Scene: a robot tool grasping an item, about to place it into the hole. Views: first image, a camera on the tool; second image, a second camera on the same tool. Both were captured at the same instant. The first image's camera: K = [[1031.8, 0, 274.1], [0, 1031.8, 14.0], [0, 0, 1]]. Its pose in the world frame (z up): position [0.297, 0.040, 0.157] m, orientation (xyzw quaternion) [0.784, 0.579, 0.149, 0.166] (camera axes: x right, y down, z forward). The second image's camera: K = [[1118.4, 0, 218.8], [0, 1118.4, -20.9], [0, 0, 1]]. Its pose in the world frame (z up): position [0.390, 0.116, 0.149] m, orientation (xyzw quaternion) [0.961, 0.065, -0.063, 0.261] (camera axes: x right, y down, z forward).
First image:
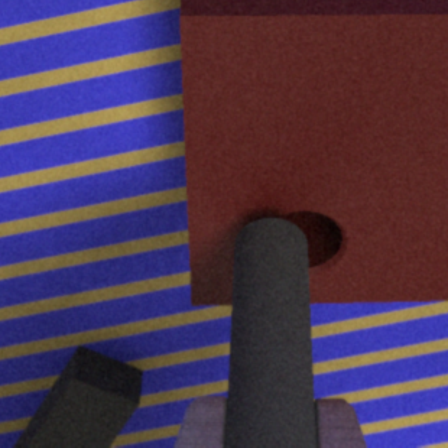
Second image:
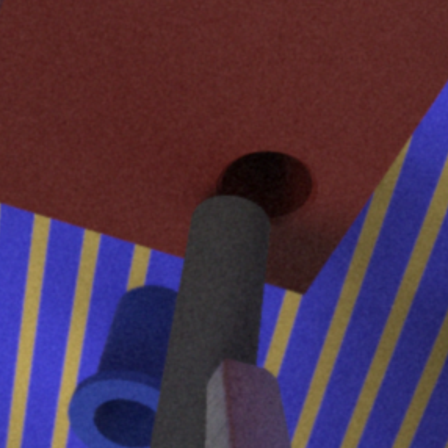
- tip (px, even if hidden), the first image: (271, 240)
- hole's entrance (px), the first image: (302, 244)
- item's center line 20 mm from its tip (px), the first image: (270, 351)
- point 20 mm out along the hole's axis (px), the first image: (311, 362)
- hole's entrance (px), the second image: (267, 189)
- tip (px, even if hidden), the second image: (231, 217)
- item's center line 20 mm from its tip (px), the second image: (213, 345)
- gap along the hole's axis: 1.9 mm
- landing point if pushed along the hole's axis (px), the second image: (231, 206)
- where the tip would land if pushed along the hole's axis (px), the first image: (270, 229)

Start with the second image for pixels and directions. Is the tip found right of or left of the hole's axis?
left

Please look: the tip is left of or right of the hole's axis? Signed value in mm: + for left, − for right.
4.5

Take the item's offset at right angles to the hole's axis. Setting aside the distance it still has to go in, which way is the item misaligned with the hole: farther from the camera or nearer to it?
Farther

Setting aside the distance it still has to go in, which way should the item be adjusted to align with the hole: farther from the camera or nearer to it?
Nearer

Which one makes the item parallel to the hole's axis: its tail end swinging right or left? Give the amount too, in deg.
5° right

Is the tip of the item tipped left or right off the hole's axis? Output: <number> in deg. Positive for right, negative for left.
5

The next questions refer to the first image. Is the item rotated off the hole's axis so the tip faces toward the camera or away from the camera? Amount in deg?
5° away

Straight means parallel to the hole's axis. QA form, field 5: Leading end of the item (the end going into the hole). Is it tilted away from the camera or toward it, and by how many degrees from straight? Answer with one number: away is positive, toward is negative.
5°
